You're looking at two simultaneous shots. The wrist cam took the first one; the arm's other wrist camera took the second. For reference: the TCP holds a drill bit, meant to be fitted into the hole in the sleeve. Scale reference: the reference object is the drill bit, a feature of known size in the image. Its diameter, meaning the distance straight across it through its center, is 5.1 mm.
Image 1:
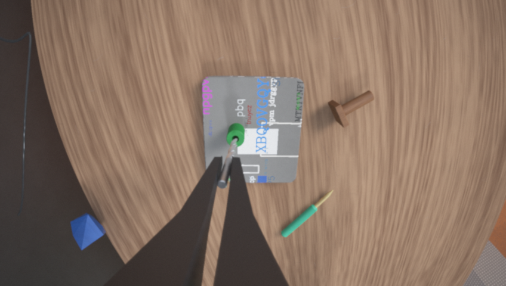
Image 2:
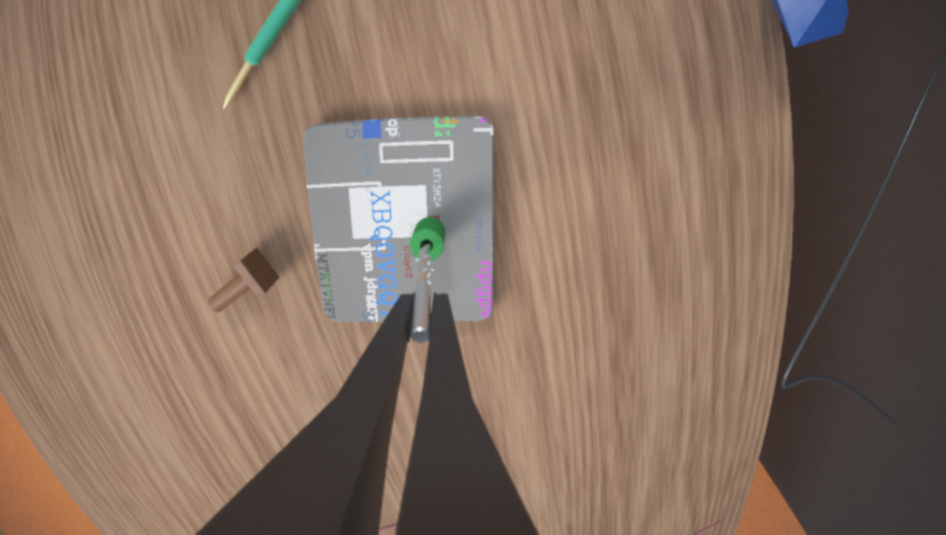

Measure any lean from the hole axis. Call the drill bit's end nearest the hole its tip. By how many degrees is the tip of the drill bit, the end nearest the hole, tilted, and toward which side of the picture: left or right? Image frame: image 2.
3° to the left
